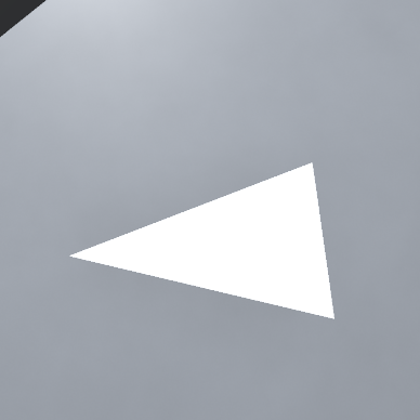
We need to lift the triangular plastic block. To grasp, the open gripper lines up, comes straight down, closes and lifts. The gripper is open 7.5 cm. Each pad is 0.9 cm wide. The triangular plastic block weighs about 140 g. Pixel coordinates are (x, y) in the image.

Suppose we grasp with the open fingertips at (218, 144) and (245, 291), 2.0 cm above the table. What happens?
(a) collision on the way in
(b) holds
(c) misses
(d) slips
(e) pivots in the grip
a
